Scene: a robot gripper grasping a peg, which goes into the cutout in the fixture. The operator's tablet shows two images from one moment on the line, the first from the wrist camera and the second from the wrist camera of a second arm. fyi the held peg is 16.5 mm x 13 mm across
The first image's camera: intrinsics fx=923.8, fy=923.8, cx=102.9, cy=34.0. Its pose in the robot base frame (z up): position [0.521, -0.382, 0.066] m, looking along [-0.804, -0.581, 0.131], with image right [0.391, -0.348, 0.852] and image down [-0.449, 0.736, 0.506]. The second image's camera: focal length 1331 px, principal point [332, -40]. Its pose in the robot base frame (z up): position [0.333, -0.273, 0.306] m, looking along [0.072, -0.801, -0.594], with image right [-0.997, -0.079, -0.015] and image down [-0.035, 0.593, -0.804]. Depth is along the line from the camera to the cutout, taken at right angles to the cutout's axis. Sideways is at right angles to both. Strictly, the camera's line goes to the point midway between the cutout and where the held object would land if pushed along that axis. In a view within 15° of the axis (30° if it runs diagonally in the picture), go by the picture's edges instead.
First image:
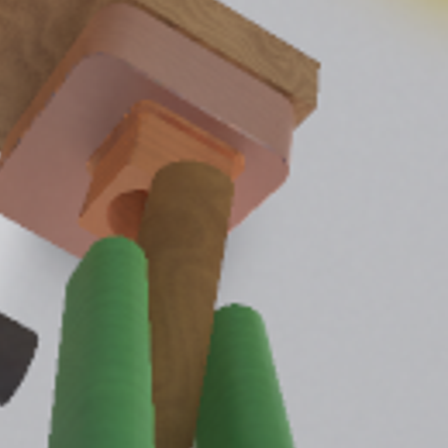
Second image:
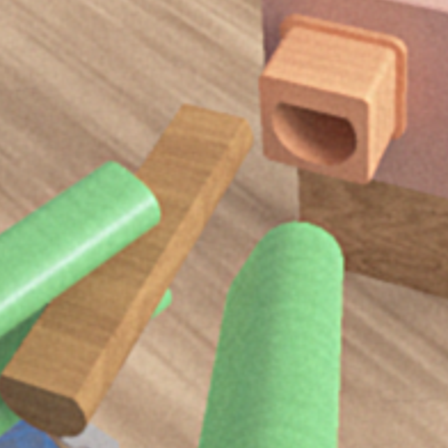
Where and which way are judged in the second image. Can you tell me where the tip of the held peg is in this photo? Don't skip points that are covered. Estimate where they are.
[215, 127]

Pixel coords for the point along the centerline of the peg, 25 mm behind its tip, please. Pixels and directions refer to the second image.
[160, 214]

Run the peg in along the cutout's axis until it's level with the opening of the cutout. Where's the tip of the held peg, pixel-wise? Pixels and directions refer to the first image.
[198, 171]

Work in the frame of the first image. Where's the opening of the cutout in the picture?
[149, 222]

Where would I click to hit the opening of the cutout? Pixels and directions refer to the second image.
[314, 130]

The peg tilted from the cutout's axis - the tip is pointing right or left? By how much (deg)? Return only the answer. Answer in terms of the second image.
0 degrees

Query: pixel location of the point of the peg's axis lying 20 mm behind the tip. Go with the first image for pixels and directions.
[176, 276]

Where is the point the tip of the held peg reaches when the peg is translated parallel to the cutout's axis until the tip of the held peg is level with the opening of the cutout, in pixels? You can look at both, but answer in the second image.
[227, 109]

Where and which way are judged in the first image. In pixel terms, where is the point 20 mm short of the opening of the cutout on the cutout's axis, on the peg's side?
[129, 300]

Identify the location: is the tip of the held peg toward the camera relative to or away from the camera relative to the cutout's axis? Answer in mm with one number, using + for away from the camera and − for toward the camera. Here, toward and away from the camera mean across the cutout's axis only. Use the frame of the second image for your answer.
8.0

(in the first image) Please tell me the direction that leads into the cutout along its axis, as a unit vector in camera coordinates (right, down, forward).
[0.23, -0.58, 0.78]

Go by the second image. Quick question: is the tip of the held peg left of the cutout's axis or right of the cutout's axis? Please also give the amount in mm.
left, 17.4 mm

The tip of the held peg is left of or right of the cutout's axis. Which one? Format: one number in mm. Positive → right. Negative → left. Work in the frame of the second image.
-17.4

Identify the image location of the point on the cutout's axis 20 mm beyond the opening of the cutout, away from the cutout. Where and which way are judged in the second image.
[276, 199]

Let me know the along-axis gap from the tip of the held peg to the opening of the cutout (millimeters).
5.8 mm

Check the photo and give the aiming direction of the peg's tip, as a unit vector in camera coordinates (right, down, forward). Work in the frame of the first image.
[0.23, -0.58, 0.78]

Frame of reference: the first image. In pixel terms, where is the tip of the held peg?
[194, 192]

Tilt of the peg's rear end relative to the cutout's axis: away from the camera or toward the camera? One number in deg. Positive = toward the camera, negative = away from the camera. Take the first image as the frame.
0
